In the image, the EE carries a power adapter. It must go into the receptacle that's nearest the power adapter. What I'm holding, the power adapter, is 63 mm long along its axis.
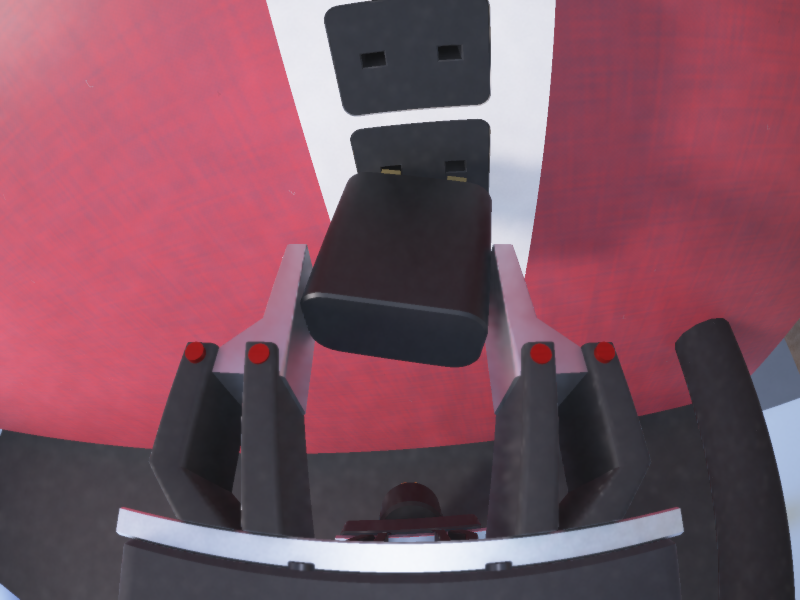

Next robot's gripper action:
Tilt the power adapter's back end 9° right, pivoting on its tip. Twist it 7° counterclockwise, as seen from its back end. Shift the power adapter 0.9 mm closer to the camera. Then push it straight in.
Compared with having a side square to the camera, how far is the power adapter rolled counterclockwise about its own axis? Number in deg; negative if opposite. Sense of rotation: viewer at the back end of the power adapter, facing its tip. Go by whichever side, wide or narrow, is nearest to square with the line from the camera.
7
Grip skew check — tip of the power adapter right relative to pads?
yes
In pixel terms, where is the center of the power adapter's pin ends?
[424, 177]
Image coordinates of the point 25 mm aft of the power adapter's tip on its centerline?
[413, 227]
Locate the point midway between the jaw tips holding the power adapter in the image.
[400, 273]
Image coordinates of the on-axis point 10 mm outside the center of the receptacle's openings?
[424, 186]
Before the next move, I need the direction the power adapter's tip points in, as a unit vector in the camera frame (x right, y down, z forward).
[0.16, -0.80, 0.58]
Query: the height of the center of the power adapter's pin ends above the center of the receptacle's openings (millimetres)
3.5
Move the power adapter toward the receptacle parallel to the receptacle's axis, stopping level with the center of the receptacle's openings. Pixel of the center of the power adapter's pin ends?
[423, 171]
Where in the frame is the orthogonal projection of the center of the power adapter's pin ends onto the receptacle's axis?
[424, 174]
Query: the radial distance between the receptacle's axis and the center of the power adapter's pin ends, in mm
0.9
